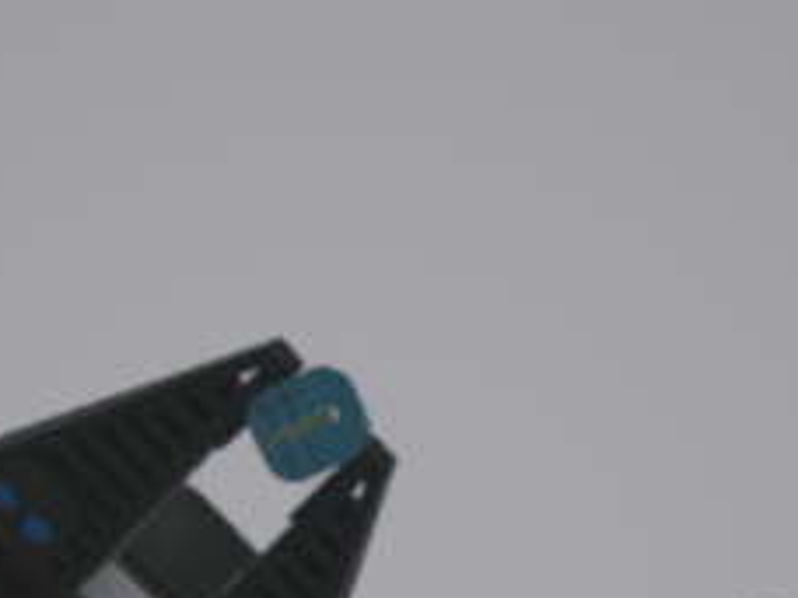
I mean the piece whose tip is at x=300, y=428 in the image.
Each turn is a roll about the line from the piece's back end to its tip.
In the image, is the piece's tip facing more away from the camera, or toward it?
Toward

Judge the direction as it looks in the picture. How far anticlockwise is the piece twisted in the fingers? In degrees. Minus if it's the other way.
-19

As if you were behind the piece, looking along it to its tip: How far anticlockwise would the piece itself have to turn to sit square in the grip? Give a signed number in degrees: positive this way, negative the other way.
-19

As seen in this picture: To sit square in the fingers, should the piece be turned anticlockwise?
Yes
